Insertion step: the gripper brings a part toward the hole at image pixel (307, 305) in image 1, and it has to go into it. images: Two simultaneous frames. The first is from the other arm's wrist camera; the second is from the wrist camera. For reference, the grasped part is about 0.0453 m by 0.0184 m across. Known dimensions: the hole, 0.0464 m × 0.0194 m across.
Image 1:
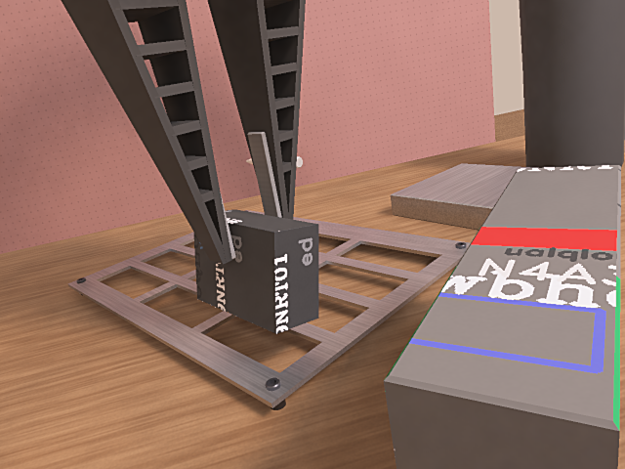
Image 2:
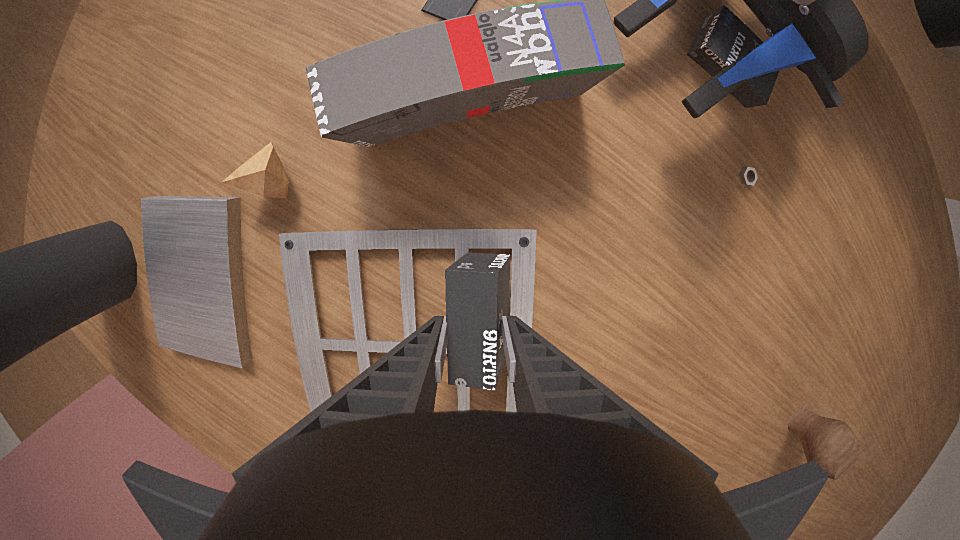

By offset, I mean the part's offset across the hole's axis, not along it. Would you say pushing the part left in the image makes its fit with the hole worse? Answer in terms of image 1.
Yes

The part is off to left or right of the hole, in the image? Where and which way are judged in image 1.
Left

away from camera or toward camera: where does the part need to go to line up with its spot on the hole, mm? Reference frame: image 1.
away from camera, 14.8 mm

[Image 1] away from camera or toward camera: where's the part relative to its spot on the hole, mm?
toward camera, 14.8 mm

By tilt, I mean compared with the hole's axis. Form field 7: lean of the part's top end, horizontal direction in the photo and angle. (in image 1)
Right, 11°

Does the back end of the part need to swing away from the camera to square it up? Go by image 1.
No

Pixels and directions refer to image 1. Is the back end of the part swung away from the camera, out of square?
Yes
